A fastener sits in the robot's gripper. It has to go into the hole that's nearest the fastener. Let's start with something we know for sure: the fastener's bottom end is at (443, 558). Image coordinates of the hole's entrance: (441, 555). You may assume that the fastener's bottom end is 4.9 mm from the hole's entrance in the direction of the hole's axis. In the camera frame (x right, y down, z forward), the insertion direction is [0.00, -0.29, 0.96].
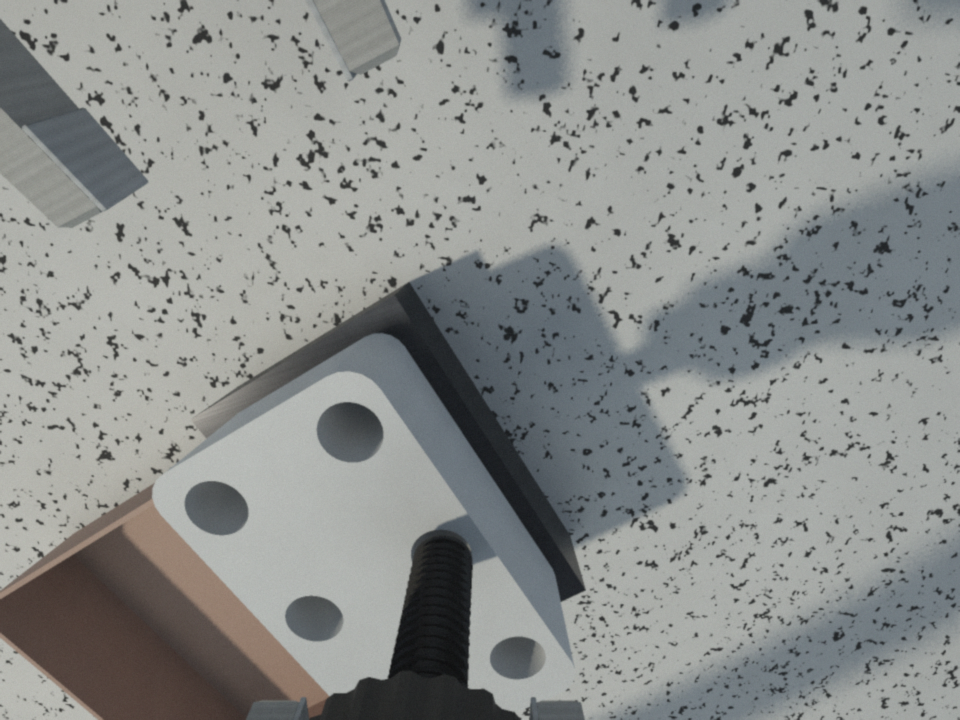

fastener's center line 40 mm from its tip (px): (429, 670)
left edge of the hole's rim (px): (410, 552)
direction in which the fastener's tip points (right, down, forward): [0.01, -0.27, 0.96]
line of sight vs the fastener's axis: 40°
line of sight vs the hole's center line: 40°
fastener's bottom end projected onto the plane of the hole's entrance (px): (444, 548)
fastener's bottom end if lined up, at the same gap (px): (440, 565)

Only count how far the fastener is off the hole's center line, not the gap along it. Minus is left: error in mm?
0.9 mm

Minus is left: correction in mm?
-0.9 mm

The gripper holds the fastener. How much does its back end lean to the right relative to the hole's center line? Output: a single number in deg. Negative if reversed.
-1
